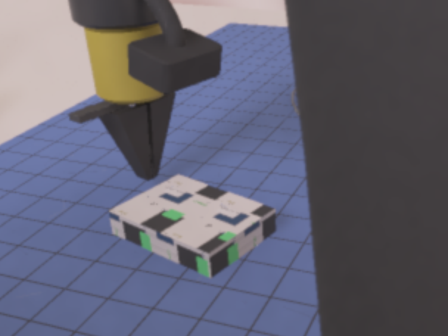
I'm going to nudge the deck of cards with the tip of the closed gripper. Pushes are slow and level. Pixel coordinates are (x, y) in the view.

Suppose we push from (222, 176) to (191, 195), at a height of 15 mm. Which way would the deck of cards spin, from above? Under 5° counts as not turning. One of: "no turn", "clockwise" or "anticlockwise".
anticlockwise
